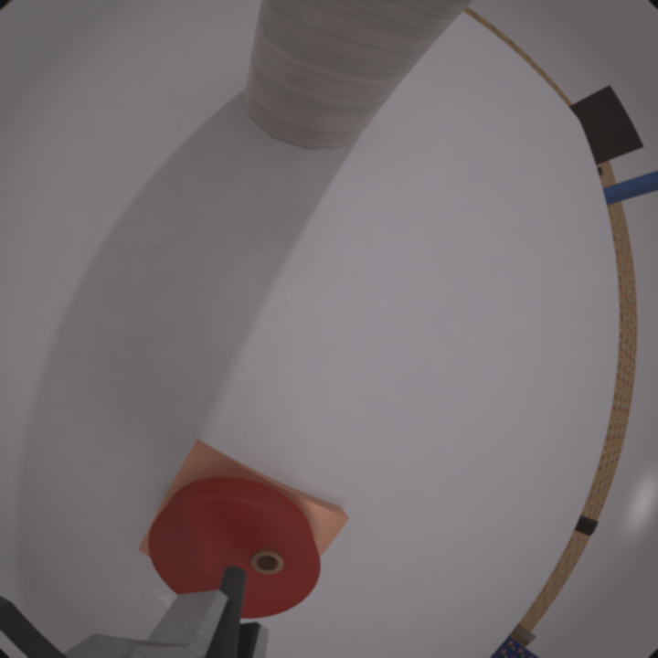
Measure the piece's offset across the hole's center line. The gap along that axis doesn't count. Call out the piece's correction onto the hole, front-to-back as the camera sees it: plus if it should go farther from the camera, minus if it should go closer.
+1.0 mm

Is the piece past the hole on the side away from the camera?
No

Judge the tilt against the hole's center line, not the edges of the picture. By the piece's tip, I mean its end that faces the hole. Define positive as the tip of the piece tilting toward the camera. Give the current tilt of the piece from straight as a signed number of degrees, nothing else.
-6.0

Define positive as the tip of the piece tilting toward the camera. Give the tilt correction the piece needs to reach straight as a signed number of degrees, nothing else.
6.0

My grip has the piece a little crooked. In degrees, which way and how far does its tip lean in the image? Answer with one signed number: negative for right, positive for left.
-2.1°

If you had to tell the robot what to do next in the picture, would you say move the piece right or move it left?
I'd say move it right.

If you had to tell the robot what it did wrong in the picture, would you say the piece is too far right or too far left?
I'd say it's too far left.

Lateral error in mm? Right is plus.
-13.0 mm
